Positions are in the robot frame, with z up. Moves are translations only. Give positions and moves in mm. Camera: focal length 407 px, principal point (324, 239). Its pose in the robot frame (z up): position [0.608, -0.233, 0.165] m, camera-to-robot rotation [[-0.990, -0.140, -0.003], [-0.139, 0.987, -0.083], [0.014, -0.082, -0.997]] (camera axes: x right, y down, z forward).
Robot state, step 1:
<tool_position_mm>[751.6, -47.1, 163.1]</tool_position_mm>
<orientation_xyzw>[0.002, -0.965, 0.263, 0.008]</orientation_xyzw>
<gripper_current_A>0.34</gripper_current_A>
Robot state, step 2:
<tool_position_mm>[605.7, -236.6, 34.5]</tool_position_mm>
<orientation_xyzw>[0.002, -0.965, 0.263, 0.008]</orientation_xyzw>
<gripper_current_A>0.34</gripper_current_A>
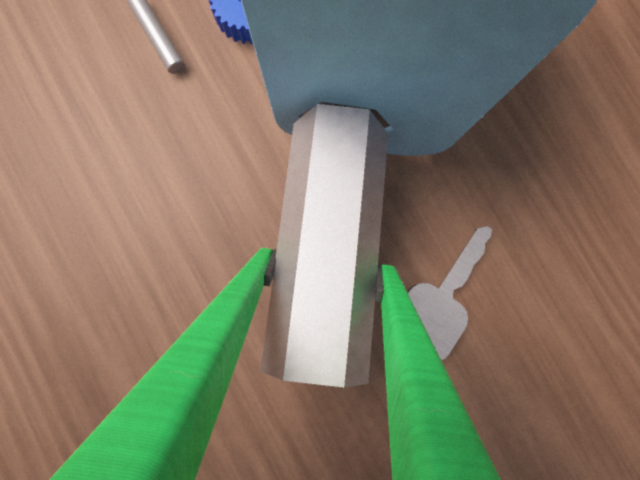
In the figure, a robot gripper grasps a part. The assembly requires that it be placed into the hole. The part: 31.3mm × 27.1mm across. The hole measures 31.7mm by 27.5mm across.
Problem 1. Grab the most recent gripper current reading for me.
0.34 A
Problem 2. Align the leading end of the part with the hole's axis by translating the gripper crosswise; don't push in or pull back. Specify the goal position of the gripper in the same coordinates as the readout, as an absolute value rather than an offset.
[604.3, -236.6, 31.5]
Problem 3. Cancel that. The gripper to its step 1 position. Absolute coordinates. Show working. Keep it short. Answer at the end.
Now at [605.7, -236.6, 34.5]
Move by [145.9, 189.5, 128.6]
x: 605.7 + 145.9 = 751.6
y: -236.6 + 189.5 = -47.1
z: 34.5 + 128.6 = 163.1
Answer: [751.6, -47.1, 163.1]
